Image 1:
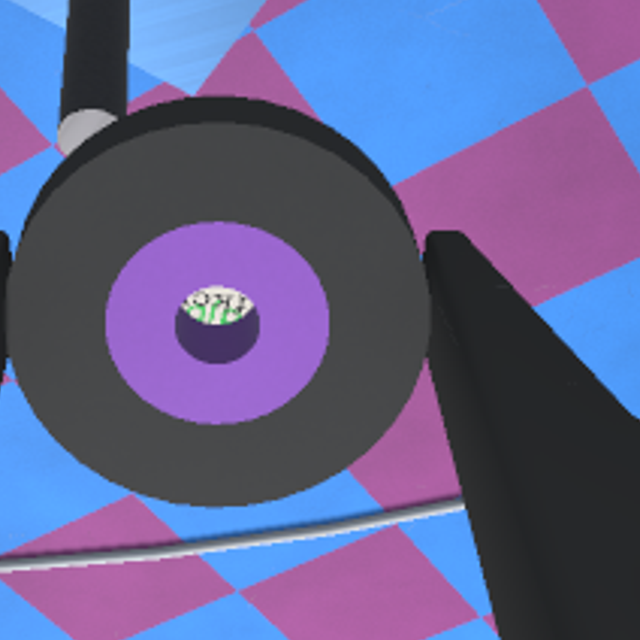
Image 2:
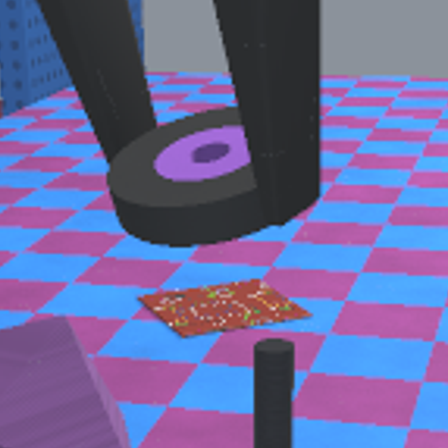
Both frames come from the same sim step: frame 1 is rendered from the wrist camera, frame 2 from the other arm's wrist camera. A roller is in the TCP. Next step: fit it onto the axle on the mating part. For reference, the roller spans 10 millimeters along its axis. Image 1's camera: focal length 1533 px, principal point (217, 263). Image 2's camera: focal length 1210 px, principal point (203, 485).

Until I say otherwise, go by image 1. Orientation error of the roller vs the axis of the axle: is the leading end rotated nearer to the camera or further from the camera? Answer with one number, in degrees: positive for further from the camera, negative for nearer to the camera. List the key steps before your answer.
Leading end at (217, 287)
10 mm back along its center line: (217, 327)
If it were straight, that would be at (220, 350)
The difference has a component of 19.9 px nearer to the camera
At about 6.88 px/mm, that's 19.9 / 6.88 = 2.9 mm
Its back end leans asin(2.9 / 10) = 17° that way, so its leading end points further from the camera
So: 17

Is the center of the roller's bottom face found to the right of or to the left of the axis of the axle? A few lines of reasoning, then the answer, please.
Leading end at (217, 287), axle at (91, 137)
Gap along the axis ≈ 31.1 mm
Pushed straight on, it lands at (210, 123)
Its miss has a component of 118.2 px to the right
Scale that way ≈ 7.89 px/mm
Offset = 118.2 / 7.89 = 15.0 mm
So: Right

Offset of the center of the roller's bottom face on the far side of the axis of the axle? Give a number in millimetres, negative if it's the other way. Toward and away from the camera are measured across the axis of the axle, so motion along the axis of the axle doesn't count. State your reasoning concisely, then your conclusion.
Image 1: leading end at (217, 287), axle at (91, 137)
Image 2: leading end at (219, 194), axle at (274, 345)
Let g be the gap along the axis, d the offset away from image 1's camera, and s the offset to the right in image 1
s ≈ 15.0 mm
In image 1 it looks 15.6 mm out along the axis: 0.59 g + 0.8 d - 0.05 s = 15.6
In image 2 it looks 32.4 mm out along the axis: 0.94 g + 0.24 d + 0.26 s = 32.4
Solving: g = 30.9 mm, d = -2.4 mm
So: -2.4

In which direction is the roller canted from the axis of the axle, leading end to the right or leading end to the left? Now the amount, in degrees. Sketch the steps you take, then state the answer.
Leading end at (217, 287)
10 mm back along its center line: (217, 327)
If it were straight, that would be at (220, 350)
The difference has a component of 3.5 px to the left
At about 9.45 px/mm, that's 3.5 / 9.45 = 0.4 mm
Its back end leans asin(0.4 / 10) = 2° that way, so its leading end points to the right
So: 2° right
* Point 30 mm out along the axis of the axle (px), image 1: (83, 297)
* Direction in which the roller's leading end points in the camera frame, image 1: [0.00, -0.41, 0.91]
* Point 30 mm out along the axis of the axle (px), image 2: (274, 209)
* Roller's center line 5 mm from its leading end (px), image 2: (214, 172)
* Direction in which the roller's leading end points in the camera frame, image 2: [0.22, 0.75, 0.63]
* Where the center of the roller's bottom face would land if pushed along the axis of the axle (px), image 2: (221, 330)
